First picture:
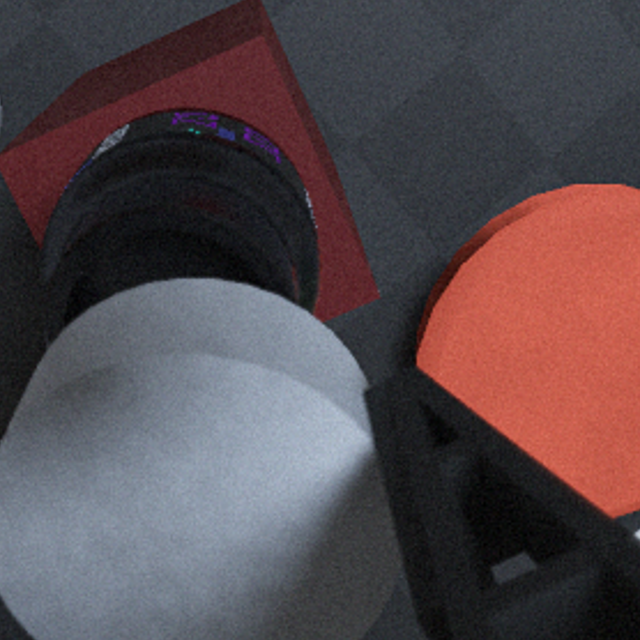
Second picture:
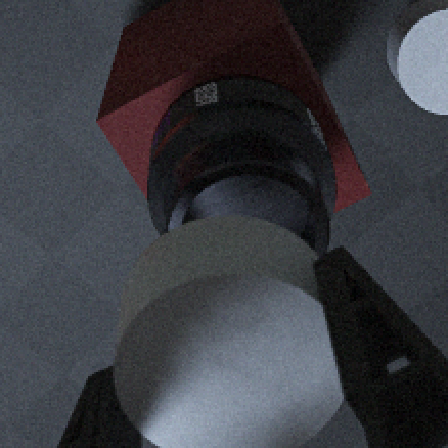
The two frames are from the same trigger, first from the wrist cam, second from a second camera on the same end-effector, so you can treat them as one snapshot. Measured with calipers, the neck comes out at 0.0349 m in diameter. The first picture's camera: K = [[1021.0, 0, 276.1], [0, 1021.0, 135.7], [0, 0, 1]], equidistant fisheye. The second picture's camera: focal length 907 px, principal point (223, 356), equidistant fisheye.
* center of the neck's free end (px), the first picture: (169, 330)
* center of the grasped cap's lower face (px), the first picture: (199, 445)
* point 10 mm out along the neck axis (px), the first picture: (163, 361)
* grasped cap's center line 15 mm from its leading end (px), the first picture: (192, 519)
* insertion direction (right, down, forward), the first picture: [-0.03, -0.21, 0.98]
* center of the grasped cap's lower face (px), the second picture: (227, 310)
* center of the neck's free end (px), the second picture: (248, 237)
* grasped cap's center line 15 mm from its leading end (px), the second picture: (231, 359)
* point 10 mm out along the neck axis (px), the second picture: (251, 260)
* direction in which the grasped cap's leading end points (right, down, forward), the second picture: [-0.04, -0.58, 0.81]
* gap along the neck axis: 29.8 mm
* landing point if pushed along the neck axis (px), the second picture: (222, 235)
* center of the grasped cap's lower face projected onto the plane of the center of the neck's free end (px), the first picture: (209, 337)
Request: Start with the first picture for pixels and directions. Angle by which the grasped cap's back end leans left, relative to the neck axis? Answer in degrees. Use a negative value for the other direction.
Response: 0
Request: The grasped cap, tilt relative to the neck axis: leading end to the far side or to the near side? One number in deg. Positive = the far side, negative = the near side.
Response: +1
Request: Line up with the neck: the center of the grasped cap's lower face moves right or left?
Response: left
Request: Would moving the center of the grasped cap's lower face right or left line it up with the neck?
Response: left
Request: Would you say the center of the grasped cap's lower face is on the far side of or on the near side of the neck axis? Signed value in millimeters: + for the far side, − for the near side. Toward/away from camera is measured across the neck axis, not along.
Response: +0.1
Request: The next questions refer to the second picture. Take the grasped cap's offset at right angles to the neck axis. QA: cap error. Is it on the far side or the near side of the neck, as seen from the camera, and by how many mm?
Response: Near side, 1.0 mm
